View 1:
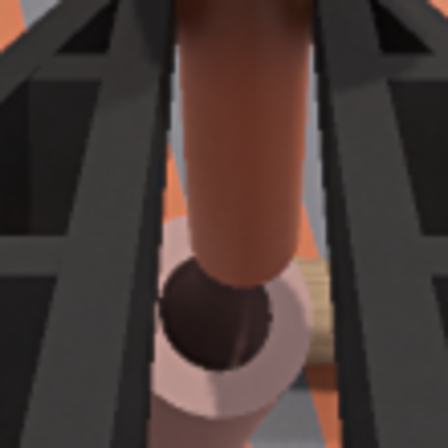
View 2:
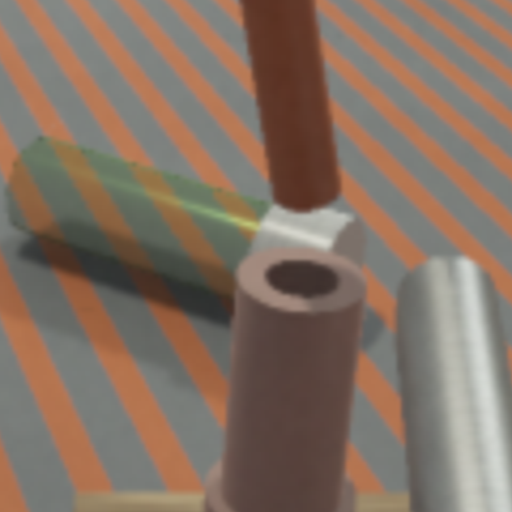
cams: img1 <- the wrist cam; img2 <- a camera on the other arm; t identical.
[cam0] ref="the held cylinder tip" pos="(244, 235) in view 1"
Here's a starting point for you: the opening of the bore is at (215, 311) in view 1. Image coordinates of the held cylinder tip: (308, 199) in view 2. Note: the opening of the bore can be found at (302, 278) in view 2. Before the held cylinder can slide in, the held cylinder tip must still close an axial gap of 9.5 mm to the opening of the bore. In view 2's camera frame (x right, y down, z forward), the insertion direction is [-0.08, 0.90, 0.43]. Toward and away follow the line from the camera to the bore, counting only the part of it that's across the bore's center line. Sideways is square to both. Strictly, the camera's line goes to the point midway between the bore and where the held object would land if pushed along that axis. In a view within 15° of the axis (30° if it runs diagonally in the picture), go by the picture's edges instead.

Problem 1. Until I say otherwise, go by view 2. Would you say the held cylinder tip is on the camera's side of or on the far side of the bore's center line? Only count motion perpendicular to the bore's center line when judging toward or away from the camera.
far side
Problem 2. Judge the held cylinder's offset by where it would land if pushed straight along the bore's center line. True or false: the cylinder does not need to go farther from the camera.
True
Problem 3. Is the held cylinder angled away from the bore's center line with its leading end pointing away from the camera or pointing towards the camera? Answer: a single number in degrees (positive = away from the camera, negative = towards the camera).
2
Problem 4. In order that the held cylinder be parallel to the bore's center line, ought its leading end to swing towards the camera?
yes
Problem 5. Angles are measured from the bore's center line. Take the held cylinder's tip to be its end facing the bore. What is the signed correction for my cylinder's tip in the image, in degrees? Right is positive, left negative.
-13°
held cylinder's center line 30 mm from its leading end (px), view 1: (244, 55)
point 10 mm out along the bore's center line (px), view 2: (309, 205)
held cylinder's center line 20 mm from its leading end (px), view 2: (284, 48)
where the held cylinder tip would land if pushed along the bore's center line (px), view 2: (301, 268)
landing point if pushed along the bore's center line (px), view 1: (217, 280)
